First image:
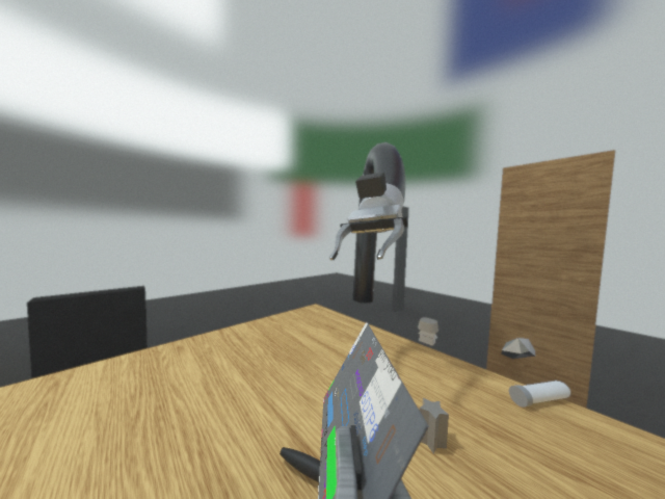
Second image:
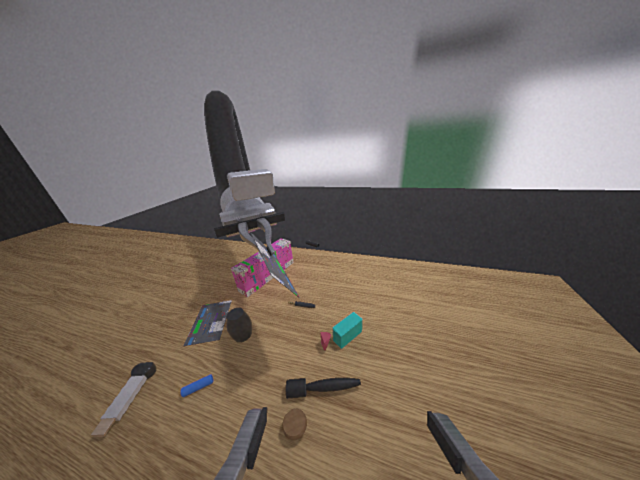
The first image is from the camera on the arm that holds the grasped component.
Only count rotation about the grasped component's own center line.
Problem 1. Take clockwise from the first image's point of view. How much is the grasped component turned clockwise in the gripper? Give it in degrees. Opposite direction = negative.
29

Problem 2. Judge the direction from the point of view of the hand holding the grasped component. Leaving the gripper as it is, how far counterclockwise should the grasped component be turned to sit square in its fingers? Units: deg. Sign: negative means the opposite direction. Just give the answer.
29

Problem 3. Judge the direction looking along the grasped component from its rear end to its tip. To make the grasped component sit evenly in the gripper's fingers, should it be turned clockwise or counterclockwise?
counterclockwise
